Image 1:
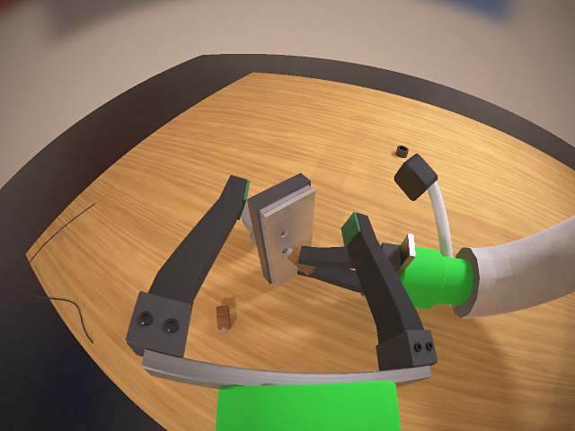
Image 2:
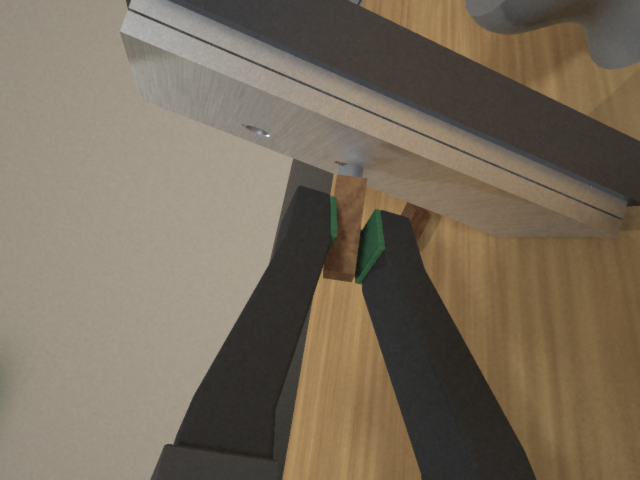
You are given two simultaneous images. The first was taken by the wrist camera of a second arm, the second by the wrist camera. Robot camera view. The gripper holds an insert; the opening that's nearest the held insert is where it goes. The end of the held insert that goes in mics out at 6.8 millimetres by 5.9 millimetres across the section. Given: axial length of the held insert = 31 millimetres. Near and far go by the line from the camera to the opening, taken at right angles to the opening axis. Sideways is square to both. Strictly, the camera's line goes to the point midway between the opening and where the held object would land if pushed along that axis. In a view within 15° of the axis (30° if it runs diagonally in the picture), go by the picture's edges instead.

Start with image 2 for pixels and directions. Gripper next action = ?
Tilt the insert's back end 9° to the left and 9° away from the viewer, pivoting on its tip. Roll it 18° clockwise, as seen from its back end. Move the insert 1.0 mm to the left and 3.4 mm away from the viewer. Then push it straight in.
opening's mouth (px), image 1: [285, 251]
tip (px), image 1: [288, 250]
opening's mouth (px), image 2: [349, 167]
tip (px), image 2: [353, 168]
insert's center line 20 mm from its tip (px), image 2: [343, 237]
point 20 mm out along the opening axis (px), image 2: [328, 234]
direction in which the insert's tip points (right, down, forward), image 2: [0.14, -0.96, 0.23]
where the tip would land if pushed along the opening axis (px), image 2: [354, 165]
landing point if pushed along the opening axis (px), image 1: [288, 249]

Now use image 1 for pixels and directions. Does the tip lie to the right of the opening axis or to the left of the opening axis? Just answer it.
right
